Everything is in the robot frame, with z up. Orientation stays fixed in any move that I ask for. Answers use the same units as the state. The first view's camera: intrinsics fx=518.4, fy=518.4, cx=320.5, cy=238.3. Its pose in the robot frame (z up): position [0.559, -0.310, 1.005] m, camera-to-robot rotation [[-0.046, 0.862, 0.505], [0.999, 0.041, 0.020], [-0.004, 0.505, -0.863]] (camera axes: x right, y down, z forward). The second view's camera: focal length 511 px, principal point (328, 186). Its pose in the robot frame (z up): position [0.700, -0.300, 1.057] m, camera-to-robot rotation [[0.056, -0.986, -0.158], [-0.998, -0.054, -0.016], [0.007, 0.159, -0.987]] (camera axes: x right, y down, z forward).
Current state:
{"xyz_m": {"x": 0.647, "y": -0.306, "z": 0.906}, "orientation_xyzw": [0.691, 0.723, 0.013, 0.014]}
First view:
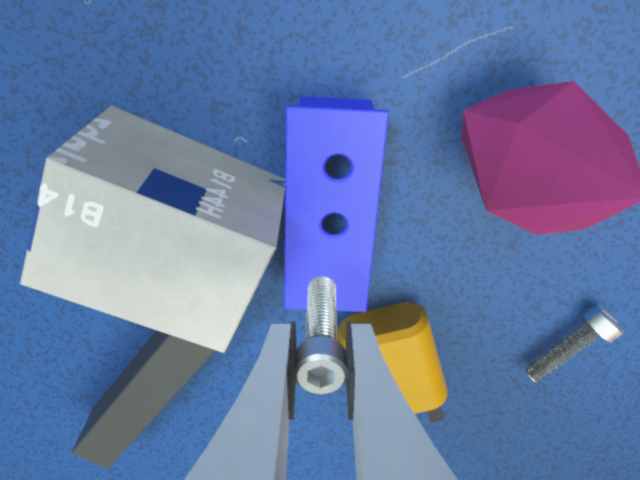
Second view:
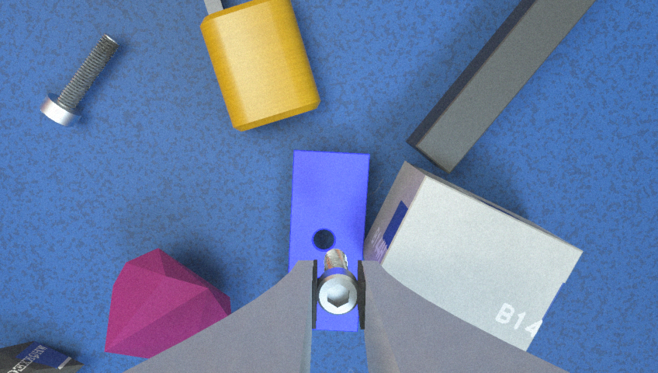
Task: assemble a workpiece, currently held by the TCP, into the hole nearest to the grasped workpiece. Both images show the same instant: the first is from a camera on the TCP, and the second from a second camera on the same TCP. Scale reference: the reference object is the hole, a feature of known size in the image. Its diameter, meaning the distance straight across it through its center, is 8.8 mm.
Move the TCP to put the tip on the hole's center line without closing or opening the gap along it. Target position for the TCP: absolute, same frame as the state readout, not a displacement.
{"x": 0.645, "y": -0.302, "z": 0.906}
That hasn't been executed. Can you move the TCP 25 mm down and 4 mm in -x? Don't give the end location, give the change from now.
{"x": -0.004, "y": 0.000, "z": -0.025}
